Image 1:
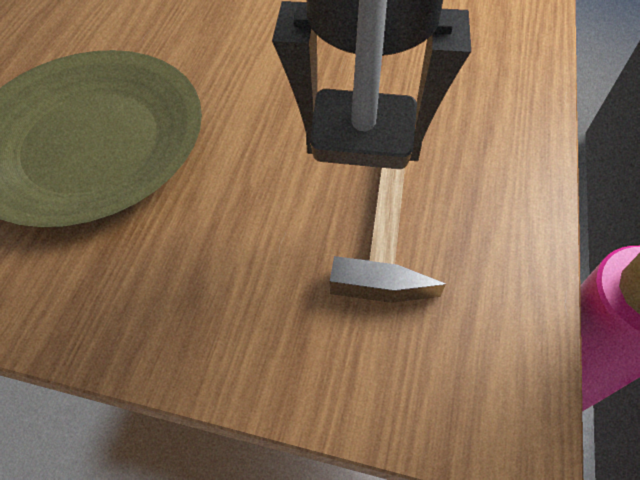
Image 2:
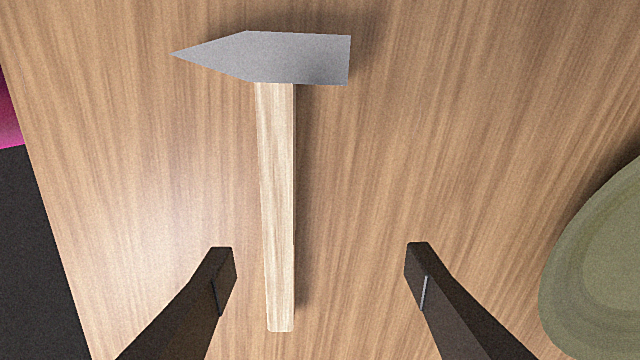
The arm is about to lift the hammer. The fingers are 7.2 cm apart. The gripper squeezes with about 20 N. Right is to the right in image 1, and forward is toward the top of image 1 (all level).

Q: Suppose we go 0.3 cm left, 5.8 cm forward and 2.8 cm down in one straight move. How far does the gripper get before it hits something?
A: All the way
